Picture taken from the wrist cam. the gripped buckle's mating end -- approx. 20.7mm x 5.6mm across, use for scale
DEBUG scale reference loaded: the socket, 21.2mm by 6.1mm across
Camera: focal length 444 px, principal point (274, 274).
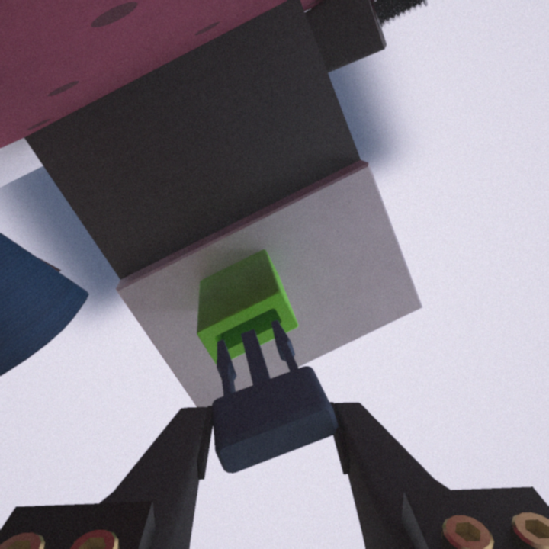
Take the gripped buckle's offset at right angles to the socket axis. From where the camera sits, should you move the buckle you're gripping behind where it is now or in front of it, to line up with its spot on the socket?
Behind
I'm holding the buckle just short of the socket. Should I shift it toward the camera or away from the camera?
I should shift it away from the camera.
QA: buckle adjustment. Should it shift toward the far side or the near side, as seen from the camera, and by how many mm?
Far side, 1.8 mm
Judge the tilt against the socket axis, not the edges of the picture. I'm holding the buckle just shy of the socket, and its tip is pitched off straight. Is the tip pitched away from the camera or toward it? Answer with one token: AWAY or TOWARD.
AWAY
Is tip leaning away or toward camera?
away
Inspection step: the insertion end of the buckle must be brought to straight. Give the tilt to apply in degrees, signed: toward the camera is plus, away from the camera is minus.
2°
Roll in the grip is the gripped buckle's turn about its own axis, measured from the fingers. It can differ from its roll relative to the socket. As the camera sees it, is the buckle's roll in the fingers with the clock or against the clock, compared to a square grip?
against the clock
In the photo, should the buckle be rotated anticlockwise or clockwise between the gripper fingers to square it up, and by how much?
It should be rotated 17° clockwise between the fingers.
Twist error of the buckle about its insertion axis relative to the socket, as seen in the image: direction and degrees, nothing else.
clockwise 8°
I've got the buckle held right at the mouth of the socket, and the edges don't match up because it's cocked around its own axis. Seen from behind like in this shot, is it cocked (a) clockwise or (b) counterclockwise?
a
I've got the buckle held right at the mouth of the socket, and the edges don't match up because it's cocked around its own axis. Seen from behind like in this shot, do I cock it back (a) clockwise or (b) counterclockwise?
b
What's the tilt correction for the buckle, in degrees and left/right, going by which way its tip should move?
3° right
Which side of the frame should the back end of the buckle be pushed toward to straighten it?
Left
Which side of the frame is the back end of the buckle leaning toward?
Right
